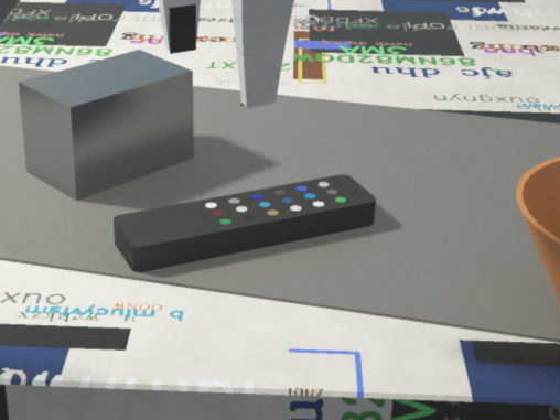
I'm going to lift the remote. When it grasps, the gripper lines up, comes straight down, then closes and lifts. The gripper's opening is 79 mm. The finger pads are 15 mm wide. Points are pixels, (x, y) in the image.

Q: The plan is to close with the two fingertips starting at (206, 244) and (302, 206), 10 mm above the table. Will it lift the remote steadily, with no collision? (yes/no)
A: no
